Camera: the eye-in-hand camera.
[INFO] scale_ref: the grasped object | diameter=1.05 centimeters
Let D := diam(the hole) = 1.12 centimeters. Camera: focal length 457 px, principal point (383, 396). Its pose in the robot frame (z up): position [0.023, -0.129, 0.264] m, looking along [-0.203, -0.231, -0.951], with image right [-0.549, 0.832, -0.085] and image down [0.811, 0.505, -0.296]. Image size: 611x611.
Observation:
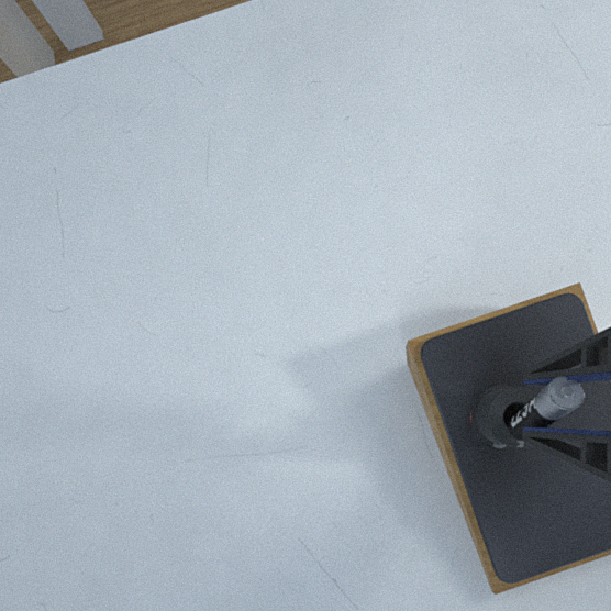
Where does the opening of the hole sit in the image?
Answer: (517, 416)

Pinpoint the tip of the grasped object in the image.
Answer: (521, 427)

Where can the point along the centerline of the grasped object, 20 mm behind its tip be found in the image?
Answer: (539, 414)

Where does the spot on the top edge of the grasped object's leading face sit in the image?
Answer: (520, 415)

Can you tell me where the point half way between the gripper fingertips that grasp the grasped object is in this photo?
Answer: (535, 405)

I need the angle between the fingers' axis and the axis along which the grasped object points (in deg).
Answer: 24

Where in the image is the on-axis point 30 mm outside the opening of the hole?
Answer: (544, 417)

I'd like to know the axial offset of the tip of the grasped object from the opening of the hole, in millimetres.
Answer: 4

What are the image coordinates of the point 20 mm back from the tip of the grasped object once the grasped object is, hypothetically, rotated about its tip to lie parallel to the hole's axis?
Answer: (539, 429)

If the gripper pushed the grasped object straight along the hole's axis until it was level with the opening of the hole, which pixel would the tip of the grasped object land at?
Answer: (518, 427)

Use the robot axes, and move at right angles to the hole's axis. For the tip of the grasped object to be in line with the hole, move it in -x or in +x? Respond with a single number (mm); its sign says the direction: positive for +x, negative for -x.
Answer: -3

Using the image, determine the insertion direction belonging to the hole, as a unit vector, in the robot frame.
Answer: [-0.17, -0.21, -0.96]

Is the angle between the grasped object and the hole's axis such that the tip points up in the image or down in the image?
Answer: down

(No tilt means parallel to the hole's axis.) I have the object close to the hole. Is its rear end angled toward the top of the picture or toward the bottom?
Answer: Top

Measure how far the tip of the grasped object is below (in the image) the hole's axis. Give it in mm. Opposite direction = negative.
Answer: 4

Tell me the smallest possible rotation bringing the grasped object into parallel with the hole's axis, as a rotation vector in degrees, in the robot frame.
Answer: [-8, 13, -2]
